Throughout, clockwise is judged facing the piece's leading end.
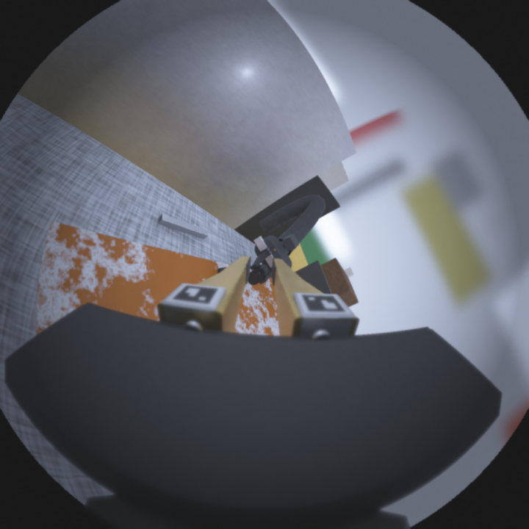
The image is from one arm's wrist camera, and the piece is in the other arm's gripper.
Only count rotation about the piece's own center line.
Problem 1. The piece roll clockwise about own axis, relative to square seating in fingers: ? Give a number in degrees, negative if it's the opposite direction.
-15
